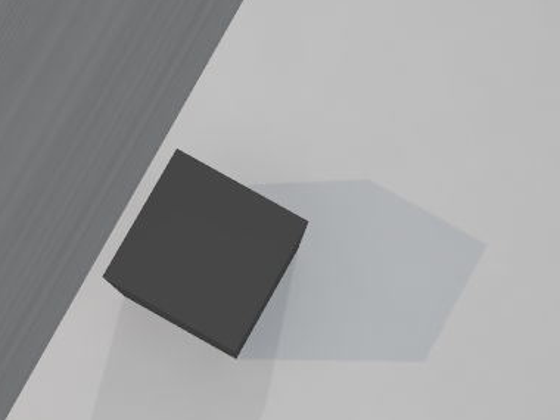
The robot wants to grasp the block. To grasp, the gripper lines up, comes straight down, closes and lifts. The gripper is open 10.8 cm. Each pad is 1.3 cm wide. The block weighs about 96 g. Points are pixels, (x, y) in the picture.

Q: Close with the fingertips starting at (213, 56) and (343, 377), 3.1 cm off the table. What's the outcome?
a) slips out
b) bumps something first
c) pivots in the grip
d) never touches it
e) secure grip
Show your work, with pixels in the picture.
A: Way in: clear.
The fingers overlap it by 2.7 cm from their tips.
They meet a corner or a slope.
That's too steep for friction to hold.
Answer: a
